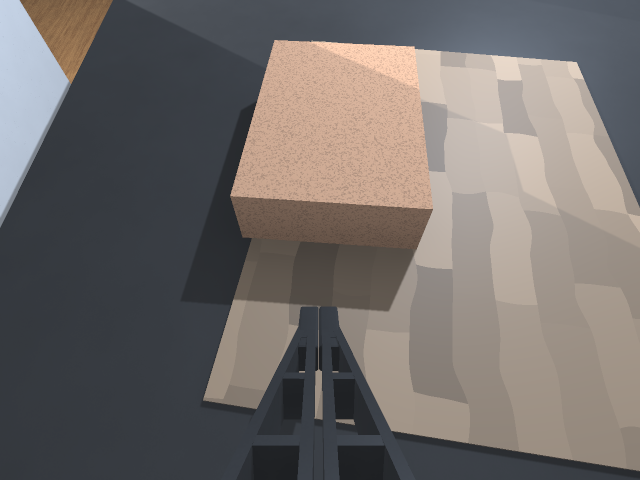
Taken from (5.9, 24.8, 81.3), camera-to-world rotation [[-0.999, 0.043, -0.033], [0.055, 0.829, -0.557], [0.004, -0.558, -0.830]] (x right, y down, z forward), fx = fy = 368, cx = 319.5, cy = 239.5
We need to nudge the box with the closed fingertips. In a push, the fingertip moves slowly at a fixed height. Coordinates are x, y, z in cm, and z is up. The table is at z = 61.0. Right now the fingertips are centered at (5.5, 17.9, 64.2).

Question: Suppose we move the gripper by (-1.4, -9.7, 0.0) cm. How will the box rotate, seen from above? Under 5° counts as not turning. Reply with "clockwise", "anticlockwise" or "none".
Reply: none

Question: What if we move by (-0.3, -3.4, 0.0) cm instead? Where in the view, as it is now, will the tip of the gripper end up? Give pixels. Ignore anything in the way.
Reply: (321, 257)

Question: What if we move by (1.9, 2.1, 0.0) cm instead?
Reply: (280, 363)

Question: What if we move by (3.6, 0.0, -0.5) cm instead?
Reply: (246, 324)

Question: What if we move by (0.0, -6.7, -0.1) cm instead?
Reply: (312, 210)

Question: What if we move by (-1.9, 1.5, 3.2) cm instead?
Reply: (369, 320)

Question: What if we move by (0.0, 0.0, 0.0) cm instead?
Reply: (318, 317)
